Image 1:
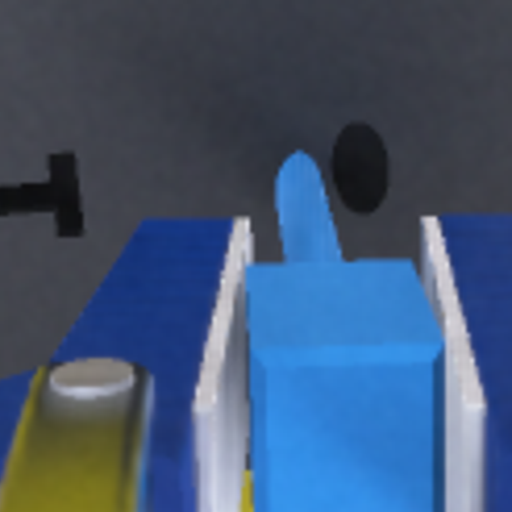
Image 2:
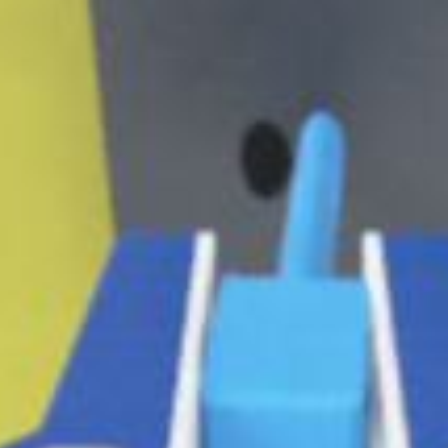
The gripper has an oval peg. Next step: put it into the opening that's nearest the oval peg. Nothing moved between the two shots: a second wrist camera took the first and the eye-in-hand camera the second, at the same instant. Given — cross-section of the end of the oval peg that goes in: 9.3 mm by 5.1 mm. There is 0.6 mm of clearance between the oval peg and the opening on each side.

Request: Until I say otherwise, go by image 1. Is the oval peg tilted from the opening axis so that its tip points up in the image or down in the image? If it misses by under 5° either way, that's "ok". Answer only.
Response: ok
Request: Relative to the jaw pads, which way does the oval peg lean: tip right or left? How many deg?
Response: Left, 4°
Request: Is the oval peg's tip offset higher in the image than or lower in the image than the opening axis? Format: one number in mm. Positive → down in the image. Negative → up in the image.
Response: 2.4
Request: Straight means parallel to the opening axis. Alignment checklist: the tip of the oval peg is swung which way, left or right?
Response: left
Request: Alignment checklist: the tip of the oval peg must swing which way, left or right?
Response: right
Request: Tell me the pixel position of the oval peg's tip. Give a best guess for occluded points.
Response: [299, 193]
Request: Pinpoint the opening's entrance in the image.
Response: [360, 168]
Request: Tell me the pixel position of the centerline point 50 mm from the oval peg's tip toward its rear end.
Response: [330, 348]
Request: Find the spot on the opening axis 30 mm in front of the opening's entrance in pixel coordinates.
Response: [377, 243]
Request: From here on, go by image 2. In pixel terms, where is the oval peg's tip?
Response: [322, 148]
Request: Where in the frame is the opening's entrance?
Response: [265, 160]
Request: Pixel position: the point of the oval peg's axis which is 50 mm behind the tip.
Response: [295, 352]
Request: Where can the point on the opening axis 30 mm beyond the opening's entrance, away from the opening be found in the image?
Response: [252, 268]
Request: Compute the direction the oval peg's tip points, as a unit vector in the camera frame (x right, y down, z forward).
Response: [0.07, -0.25, 0.97]
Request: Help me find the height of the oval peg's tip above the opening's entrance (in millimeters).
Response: 1.5 mm
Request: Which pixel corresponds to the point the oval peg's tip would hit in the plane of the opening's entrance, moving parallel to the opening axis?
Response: [322, 143]
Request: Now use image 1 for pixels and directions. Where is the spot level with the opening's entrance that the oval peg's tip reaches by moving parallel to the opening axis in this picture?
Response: [299, 189]
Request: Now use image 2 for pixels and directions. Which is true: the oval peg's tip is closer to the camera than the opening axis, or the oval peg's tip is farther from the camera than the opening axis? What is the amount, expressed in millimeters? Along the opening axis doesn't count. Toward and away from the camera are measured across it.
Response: Closer, 2.8 mm
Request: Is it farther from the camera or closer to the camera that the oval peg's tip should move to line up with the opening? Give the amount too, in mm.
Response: Farther, 2.8 mm
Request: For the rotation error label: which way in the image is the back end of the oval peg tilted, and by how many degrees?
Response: Left, 2°
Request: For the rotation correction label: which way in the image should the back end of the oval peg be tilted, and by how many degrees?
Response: Right, 2°
